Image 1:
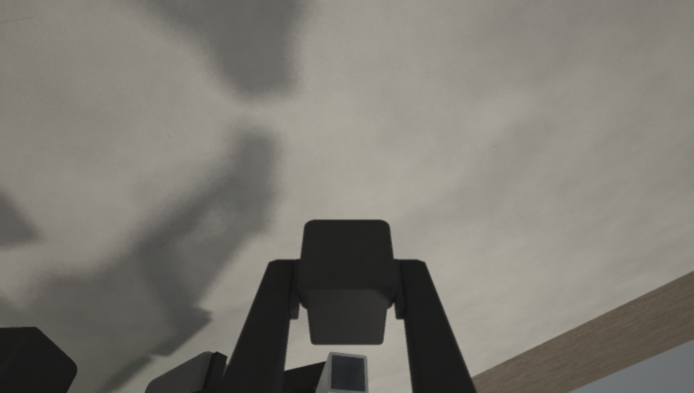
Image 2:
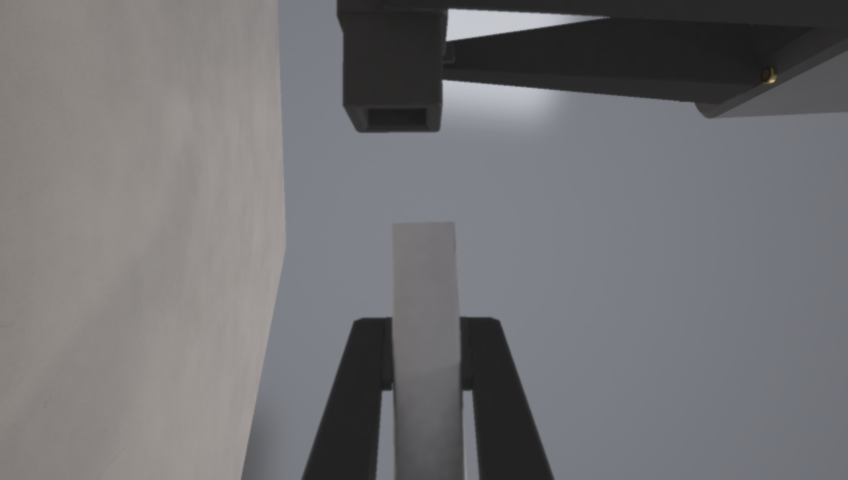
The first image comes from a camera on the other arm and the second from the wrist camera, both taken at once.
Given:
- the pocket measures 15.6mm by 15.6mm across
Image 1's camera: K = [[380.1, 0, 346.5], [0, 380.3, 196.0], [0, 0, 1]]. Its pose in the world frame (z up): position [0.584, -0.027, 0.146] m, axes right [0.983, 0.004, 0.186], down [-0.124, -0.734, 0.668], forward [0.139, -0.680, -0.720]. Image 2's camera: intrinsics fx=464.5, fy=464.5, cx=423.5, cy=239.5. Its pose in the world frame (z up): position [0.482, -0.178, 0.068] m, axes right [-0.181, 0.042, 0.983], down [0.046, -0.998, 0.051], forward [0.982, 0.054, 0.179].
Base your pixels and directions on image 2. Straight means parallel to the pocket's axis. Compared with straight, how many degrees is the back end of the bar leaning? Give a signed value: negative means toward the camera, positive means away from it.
-12°
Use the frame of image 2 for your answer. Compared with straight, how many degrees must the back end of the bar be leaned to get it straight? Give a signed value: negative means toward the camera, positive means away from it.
+12°
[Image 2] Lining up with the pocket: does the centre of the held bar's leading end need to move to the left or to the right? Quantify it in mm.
7 mm left
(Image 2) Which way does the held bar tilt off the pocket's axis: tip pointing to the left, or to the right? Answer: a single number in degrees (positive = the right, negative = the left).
-1
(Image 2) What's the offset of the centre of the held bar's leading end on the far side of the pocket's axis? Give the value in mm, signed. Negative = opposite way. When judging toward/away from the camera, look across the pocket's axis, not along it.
0
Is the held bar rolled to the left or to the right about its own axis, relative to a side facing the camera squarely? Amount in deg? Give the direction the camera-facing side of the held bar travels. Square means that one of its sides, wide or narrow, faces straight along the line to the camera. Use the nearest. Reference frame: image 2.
0°
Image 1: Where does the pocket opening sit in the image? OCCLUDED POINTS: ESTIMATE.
(347, 313)
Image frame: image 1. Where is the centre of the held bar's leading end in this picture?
(348, 372)
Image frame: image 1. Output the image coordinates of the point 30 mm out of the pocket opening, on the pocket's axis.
(347, 357)
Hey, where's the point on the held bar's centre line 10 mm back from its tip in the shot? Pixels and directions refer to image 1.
(342, 385)
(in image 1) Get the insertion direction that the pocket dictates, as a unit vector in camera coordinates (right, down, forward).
[0.00, -0.77, -0.64]
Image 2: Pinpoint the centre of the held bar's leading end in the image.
(423, 231)
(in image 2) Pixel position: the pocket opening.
(395, 120)
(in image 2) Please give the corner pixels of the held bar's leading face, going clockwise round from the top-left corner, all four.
(391, 223), (455, 221), (452, 238), (395, 239)
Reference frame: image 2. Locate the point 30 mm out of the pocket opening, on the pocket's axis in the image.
(395, 239)
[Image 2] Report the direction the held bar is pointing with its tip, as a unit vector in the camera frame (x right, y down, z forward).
[-0.02, -0.97, 0.25]
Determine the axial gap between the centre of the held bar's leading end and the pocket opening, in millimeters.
28
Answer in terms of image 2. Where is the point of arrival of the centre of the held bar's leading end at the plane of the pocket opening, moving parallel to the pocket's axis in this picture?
(423, 120)
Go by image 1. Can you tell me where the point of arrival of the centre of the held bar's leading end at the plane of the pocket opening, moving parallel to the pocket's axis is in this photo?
(348, 332)
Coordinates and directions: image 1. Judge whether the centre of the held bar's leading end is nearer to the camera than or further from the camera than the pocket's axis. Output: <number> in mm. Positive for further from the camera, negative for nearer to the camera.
-7
